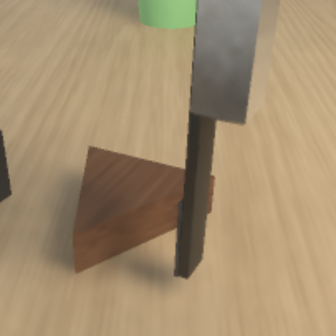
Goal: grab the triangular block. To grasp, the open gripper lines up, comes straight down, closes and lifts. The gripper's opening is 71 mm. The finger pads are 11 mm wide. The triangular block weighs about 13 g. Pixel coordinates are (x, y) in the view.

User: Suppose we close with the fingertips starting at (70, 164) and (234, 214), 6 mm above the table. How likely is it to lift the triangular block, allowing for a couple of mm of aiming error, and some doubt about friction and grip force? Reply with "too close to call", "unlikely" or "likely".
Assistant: likely
